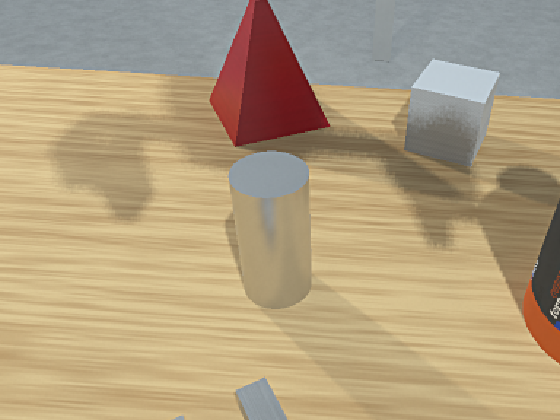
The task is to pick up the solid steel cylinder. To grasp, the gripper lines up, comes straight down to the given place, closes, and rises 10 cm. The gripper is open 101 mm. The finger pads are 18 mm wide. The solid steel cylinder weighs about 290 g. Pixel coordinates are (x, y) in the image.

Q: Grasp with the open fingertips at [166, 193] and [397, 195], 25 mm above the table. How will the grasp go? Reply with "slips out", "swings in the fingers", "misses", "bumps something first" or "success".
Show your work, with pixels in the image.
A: Way in: clear.
Between the pads: nothing. They close 6 mm to the side of it.
Answer: misses
